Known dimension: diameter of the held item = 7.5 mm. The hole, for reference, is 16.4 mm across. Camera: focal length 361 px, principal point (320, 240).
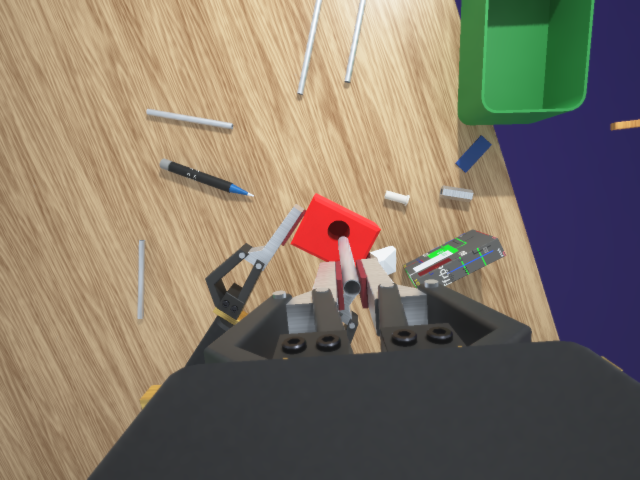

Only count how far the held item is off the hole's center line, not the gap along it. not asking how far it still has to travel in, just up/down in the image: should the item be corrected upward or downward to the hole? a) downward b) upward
b
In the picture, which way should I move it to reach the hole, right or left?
left
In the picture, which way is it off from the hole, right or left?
right
